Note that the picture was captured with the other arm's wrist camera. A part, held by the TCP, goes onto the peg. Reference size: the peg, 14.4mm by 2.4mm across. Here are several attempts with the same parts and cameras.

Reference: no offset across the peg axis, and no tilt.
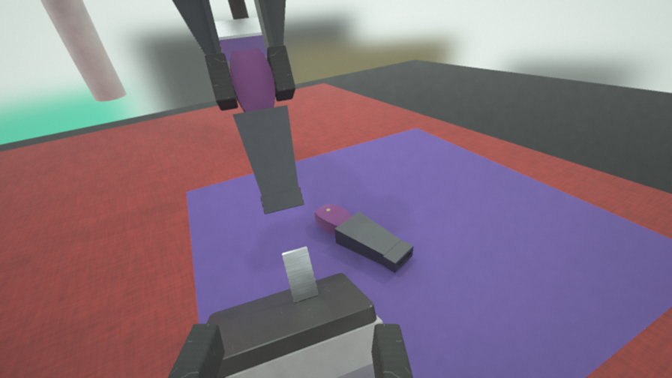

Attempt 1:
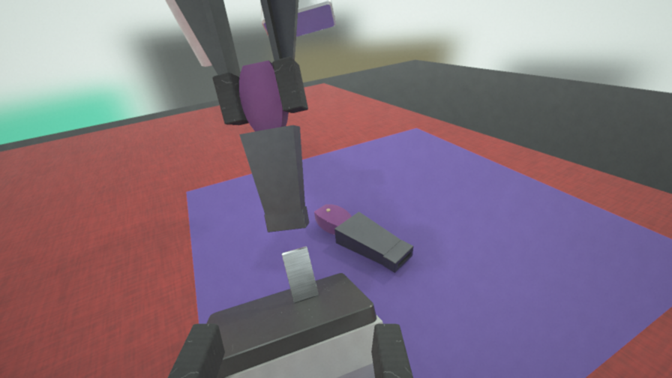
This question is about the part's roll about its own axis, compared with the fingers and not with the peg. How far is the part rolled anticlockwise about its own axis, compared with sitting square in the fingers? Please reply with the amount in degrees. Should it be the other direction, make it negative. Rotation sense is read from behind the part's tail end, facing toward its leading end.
0
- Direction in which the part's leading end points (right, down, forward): [0.15, 0.97, 0.16]

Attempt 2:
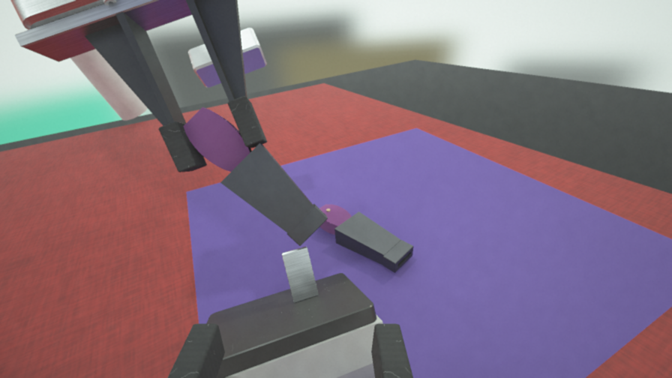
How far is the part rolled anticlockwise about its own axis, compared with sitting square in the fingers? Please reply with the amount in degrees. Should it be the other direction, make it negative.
1
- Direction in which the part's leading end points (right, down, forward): [0.70, 0.70, 0.16]

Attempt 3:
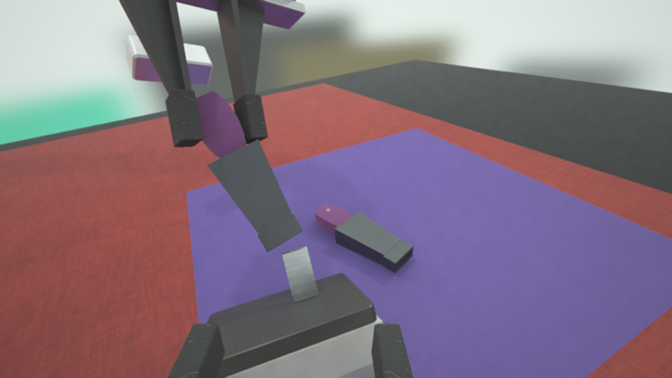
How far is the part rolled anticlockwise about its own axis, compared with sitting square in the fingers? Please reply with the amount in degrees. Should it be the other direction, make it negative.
-26
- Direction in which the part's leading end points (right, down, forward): [0.48, 0.87, 0.10]

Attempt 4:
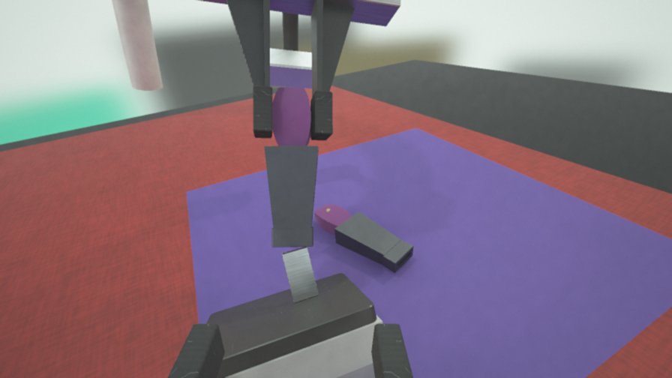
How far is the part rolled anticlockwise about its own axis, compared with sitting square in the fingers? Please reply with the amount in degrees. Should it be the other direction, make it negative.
-12
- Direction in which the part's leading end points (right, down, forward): [0.01, 1.00, -0.03]

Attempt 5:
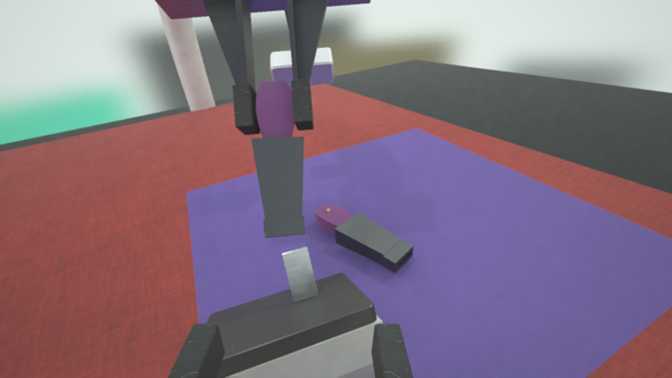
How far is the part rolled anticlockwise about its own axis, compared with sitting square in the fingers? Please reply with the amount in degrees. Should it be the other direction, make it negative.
11
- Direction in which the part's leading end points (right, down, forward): [0.08, 1.00, -0.05]

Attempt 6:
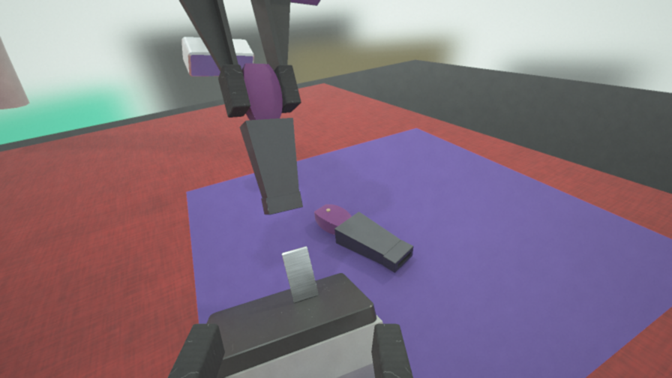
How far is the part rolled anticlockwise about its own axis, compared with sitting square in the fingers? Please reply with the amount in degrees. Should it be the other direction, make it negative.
0
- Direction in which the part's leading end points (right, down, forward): [0.18, 0.98, 0.07]

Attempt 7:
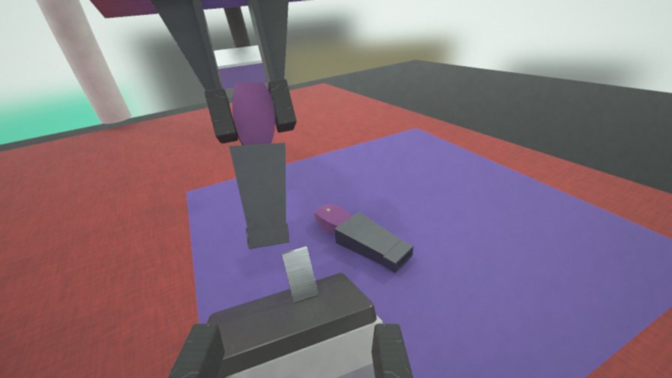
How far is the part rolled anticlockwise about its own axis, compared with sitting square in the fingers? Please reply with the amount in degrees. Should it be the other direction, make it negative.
4
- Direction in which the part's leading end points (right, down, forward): [0.11, 0.99, 0.04]
